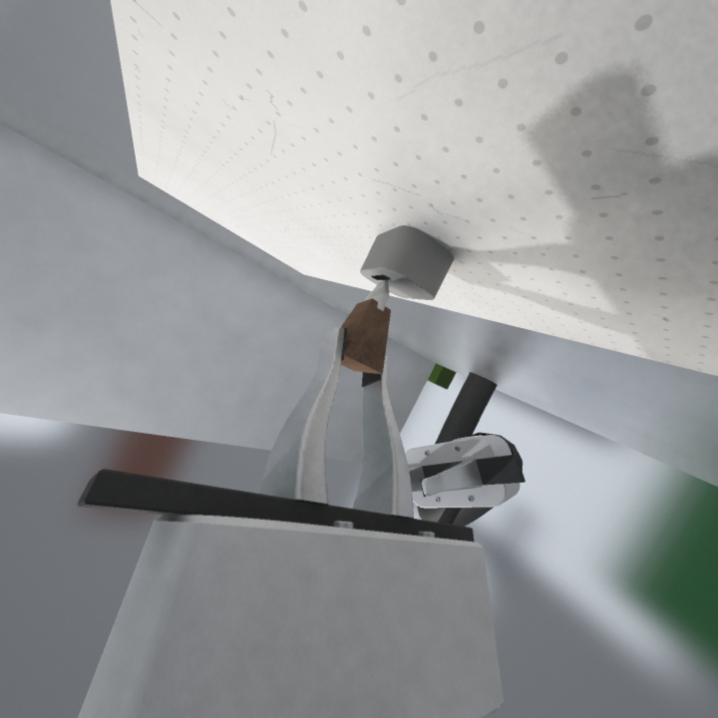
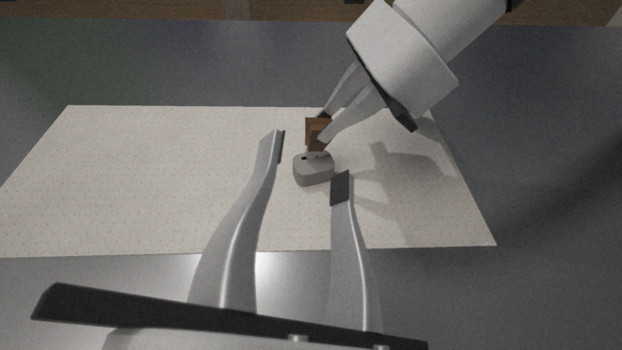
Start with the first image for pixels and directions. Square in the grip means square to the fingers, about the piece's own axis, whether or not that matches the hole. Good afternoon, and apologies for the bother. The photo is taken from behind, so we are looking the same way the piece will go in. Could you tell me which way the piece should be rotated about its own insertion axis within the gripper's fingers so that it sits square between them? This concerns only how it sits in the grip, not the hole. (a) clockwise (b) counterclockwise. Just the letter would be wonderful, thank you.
a
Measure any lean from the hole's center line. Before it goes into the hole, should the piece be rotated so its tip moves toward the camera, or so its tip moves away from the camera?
It should be rotated so its tip moves toward the camera.
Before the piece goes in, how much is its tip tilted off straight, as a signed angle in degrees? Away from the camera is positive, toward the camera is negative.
+13.9°
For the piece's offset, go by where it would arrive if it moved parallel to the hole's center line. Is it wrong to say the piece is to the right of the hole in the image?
No
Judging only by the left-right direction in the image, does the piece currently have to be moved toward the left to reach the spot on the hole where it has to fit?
Yes
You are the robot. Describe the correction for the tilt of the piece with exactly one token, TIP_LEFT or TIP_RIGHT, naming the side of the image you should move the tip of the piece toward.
TIP_RIGHT
